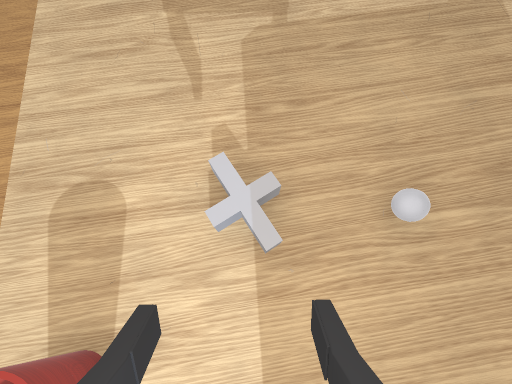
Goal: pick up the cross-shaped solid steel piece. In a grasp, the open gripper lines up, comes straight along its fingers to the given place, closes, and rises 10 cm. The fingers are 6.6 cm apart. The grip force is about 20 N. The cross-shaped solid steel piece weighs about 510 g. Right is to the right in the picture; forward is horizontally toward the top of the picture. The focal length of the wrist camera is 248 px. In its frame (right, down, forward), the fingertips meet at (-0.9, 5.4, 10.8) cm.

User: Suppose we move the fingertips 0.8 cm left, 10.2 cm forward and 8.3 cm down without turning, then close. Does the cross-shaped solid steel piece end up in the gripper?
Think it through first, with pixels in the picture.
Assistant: Open fingertips: (199, 173) and (274, 171)
Their height above the table: 3.3 cm
Way in: clear.
Between the pads: nothing. They close 0.3 cm short of it.
Answer: No.
